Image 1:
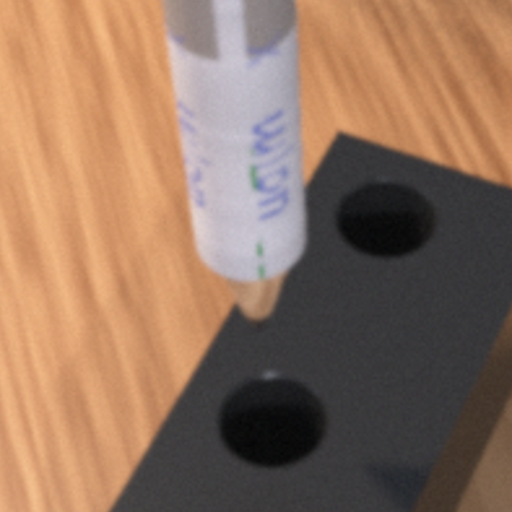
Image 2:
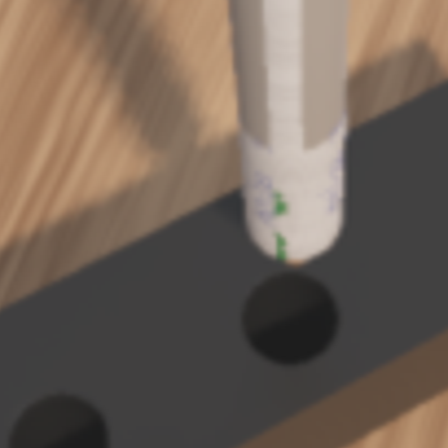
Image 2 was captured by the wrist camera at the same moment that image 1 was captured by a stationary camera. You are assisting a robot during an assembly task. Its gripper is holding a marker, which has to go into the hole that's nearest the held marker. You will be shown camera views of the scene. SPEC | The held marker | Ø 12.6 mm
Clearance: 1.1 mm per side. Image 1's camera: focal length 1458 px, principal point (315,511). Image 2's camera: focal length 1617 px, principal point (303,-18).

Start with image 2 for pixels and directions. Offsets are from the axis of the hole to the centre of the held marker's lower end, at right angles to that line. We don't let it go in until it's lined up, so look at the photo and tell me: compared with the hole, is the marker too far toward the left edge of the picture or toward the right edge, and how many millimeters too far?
Toward the right edge, 1.0 mm

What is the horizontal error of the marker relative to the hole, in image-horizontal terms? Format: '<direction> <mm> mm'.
right 1.0 mm

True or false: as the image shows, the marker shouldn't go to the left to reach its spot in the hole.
False
